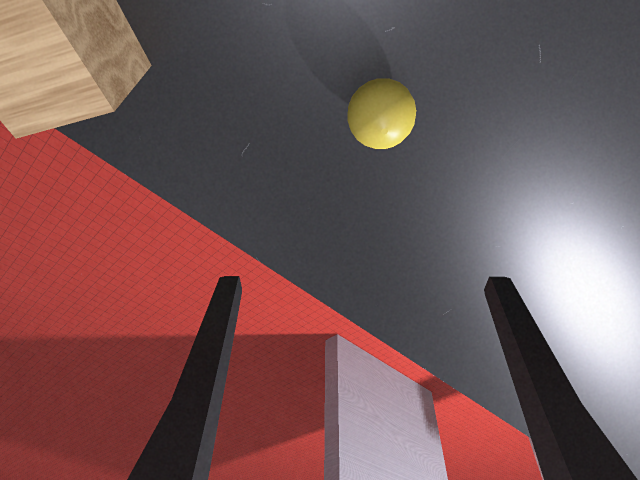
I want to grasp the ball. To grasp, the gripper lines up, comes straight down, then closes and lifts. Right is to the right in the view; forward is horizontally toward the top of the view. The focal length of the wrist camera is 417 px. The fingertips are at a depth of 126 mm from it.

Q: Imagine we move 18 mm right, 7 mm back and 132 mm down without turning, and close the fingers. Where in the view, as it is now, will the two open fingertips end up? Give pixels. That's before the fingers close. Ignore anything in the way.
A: (313, 107) and (450, 106)

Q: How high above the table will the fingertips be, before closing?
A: 12 mm

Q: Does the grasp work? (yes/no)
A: yes
